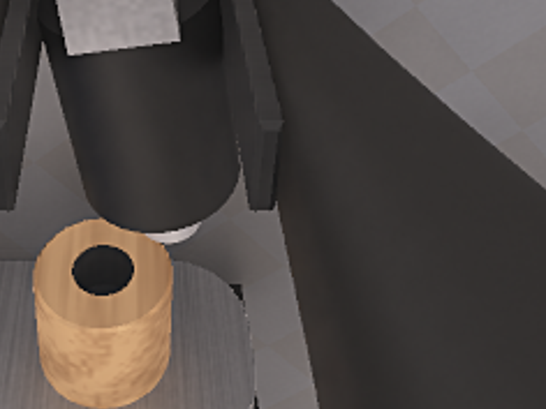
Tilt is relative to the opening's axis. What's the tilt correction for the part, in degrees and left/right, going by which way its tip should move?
9° left
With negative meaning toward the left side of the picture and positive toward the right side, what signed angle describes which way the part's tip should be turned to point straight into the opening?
-9°
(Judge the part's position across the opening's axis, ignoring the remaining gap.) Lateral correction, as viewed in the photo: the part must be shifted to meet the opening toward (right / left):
Left
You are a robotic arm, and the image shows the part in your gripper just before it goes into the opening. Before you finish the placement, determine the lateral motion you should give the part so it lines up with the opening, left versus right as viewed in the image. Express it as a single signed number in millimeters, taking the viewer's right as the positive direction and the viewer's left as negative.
-8.0 mm
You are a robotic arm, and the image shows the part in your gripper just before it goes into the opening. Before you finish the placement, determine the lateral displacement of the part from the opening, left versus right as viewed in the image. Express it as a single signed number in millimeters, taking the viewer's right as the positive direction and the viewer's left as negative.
+8.0 mm
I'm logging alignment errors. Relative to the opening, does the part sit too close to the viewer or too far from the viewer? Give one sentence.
It sits too close to the viewer.
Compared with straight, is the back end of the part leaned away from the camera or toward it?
Toward the camera
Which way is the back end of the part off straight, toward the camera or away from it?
Toward the camera, by 2°.
